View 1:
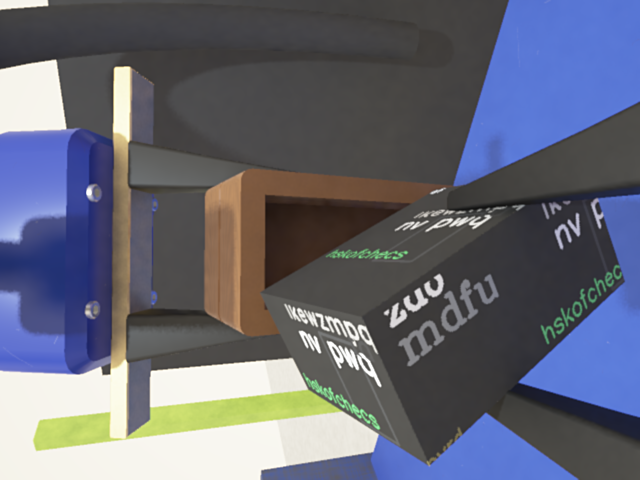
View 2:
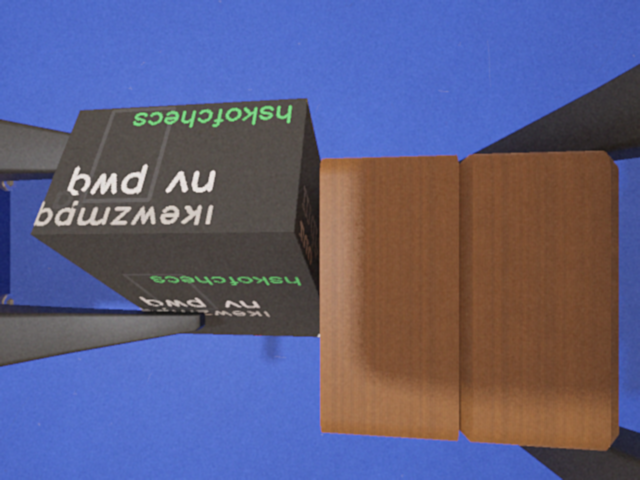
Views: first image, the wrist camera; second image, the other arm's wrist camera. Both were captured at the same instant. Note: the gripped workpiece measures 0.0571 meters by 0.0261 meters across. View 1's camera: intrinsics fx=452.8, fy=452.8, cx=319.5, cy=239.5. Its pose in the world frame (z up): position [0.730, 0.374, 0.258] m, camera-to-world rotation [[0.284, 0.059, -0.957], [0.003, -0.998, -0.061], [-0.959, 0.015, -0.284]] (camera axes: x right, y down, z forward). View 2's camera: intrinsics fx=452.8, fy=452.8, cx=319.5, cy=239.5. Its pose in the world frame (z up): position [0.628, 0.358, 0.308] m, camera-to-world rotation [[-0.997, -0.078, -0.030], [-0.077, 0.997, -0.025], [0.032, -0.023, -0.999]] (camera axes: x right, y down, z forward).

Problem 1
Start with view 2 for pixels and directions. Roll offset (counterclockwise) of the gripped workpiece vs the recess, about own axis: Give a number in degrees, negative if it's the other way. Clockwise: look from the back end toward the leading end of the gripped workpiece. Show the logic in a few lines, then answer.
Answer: Across its leading end, its midline runs from (320, 299) to (327, 190)
Matched to the recess, that would run from (324, 302) to (323, 180)
So it's rolled about 27° counterclockwise
=> 27

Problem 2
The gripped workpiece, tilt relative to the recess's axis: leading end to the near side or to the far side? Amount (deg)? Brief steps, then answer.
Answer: Leading end at (324, 241)
30 mm back along its center line: (191, 242)
If it were straight, that would be at (191, 241)
The difference has a component of 0.0 px to the near side
At about 1.93 px/mm, that's 0.0 / 1.93 = 0.0 mm
Its back end leans asin(0.0 / 30) = 0° that way
=> 0°

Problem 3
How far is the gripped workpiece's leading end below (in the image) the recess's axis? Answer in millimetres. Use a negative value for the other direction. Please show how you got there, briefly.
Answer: Leading end at (324, 241), recess at (344, 276)
Gap along the axis ≈ 4.2 mm
Pushed straight in, it lands at (344, 241)
Its miss has a component of 35.2 px toward the top of the picture
Scale that way ≈ 4.71 px/mm
Offset = 35.2 / 4.71 = 7.5 mm
=> -7.5

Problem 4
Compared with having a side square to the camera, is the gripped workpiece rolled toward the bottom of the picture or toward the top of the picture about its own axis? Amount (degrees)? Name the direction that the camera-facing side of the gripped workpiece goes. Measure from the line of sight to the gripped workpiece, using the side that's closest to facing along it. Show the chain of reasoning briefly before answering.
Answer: Across its leading end, its midline runs from (320, 299) to (327, 190)
Square to the camera, that would run from (324, 302) to (323, 180)
So it's rolled about 27° toward the top of the picture
=> up, 27°

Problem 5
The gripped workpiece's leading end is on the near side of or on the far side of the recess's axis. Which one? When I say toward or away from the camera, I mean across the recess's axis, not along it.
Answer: near side

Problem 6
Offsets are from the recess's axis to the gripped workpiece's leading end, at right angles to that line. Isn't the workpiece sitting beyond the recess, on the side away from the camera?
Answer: No

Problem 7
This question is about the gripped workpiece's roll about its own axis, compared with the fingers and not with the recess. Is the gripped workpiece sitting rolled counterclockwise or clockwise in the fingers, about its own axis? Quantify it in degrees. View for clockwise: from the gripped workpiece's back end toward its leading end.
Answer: counterclockwise, 27°
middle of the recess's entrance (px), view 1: (368, 252)
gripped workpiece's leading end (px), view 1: (376, 281)
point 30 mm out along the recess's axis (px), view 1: (448, 253)
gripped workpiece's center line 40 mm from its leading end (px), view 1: (503, 294)
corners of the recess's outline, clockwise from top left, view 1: (265, 194), (452, 205), (452, 298), (264, 310)
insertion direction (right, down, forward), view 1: [-0.45, 0.02, 0.89]
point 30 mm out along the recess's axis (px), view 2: (210, 275)
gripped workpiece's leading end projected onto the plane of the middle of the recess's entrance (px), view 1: (367, 280)
